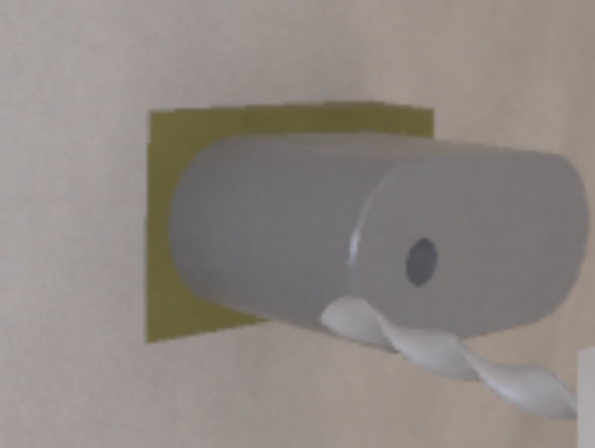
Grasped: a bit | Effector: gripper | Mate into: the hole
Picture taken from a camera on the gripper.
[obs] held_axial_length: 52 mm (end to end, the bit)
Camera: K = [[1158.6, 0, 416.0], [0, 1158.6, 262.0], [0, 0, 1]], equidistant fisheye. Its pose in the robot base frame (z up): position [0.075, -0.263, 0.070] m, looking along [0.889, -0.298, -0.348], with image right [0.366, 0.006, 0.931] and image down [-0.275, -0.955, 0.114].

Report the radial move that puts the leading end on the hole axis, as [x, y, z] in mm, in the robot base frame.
[19.1, -1.9, 6.6]
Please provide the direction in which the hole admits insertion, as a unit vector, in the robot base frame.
[0.32, -0.04, -0.95]
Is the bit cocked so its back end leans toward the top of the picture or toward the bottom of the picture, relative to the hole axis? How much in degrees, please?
6 deg down
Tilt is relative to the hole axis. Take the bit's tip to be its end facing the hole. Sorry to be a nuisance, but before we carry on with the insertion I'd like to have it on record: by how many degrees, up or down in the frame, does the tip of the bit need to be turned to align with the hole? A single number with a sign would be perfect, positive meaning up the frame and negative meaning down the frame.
-6°
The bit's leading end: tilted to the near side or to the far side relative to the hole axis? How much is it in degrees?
3 deg to the near side
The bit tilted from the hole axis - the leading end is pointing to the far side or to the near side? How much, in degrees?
3 deg to the near side
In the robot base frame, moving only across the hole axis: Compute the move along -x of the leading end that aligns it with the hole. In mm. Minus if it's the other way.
-19.1
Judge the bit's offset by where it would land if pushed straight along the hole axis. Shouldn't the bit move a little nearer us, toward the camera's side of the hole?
No
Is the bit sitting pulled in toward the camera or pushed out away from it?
Pulled in toward the camera, 19.5 mm.
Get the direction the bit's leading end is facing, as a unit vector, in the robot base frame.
[0.32, 0.08, -0.94]
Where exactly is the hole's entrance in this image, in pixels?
(421, 262)
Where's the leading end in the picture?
(335, 309)
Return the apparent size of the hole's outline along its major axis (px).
48
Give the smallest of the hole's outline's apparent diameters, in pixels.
30
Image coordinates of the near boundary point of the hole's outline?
(406, 258)
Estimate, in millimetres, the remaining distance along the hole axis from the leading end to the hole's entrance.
7.8 mm
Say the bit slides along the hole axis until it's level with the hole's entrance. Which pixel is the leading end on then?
(271, 293)
